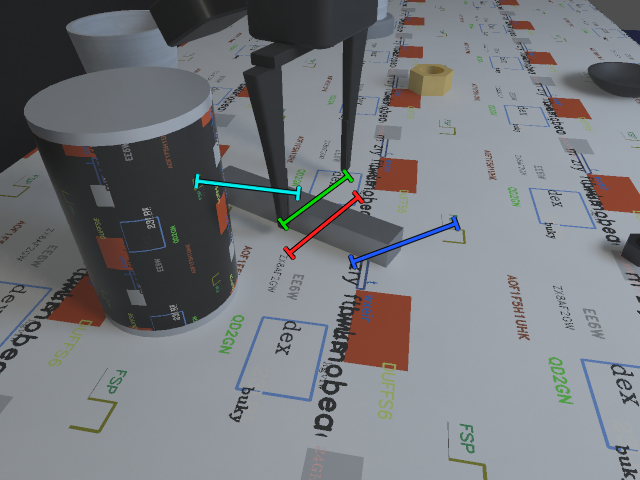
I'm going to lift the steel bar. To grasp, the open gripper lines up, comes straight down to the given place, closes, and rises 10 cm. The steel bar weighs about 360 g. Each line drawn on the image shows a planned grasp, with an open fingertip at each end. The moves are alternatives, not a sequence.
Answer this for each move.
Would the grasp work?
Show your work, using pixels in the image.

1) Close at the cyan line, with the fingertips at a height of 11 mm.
Open fingertips: (196, 181) and (298, 193)
Way in: clear.
The fingers overlap it by 6 mm from their tips.
They meet a corner or a slope.
That's too steep for friction to hold.
Answer: No.

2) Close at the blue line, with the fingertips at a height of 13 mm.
Open fingertips: (352, 261) and (455, 223)
Way in: clear.
The fingers overlap it by 4 mm from their tips.
They only catch its edge, so the first finger pushes it aside.
Answer: No.
